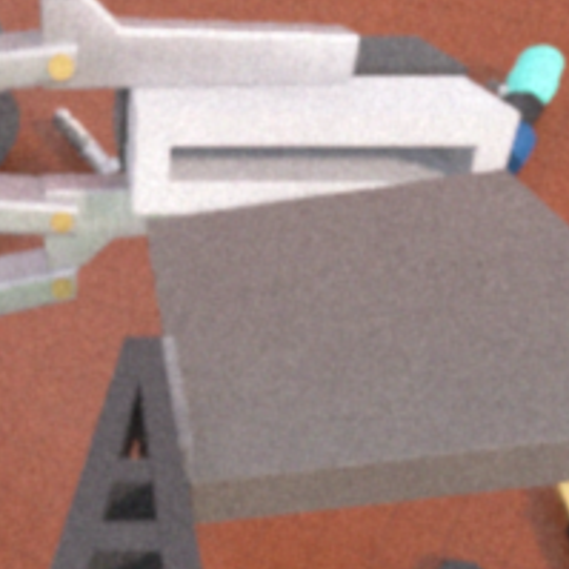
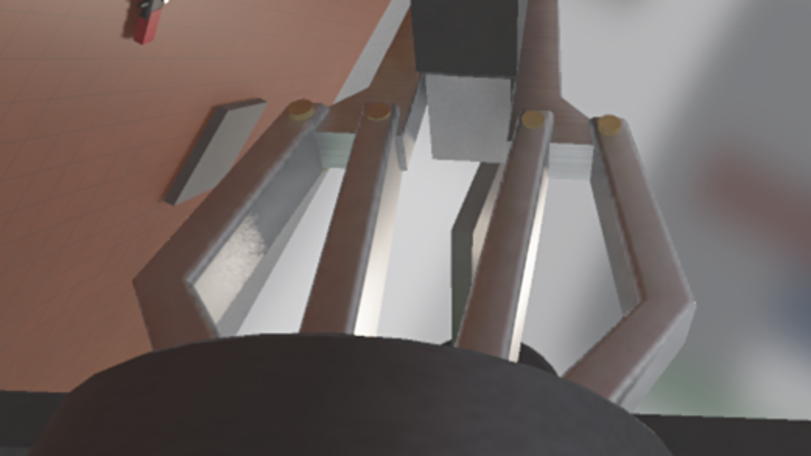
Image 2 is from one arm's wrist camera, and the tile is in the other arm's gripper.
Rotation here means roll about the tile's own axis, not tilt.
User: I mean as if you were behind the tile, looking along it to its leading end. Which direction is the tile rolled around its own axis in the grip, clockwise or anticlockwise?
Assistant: anticlockwise
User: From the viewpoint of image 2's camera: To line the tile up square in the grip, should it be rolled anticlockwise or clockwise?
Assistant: anticlockwise
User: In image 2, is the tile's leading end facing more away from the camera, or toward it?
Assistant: toward
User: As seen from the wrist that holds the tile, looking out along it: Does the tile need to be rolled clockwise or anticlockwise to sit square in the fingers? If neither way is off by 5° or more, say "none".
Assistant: clockwise
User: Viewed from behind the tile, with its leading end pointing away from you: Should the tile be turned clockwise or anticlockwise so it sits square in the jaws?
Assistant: clockwise
